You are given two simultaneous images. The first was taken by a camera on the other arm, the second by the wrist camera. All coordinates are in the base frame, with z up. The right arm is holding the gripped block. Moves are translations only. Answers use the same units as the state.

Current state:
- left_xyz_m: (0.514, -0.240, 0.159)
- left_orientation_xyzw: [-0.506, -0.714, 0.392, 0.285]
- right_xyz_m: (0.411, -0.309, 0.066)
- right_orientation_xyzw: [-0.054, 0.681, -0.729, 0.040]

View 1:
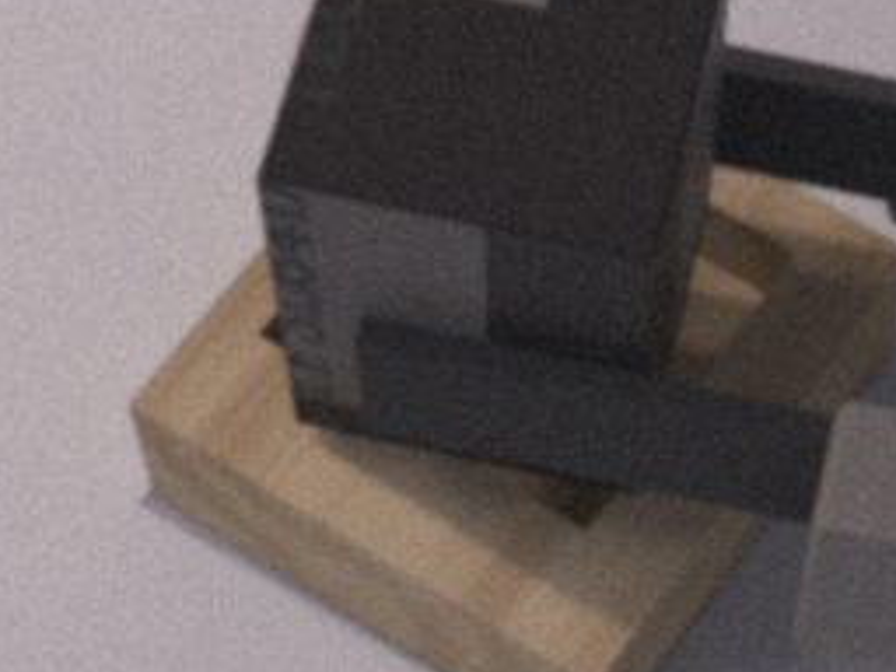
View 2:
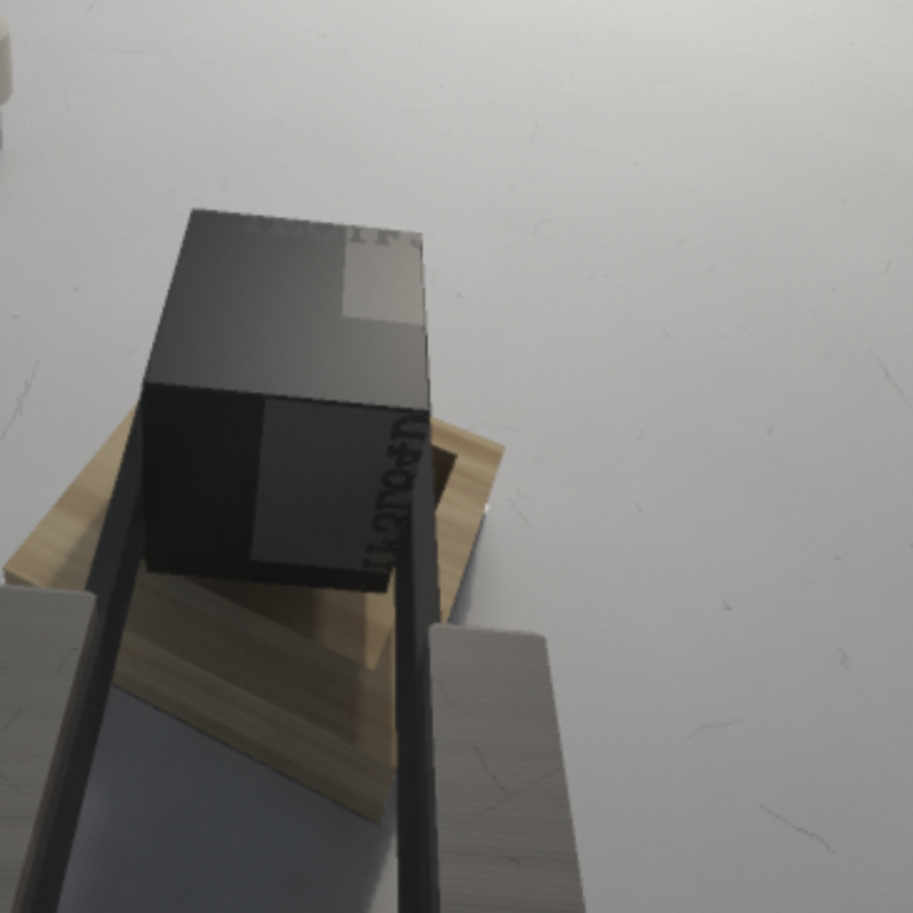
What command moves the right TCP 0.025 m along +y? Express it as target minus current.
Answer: (0.000, 0.025, 0.000)
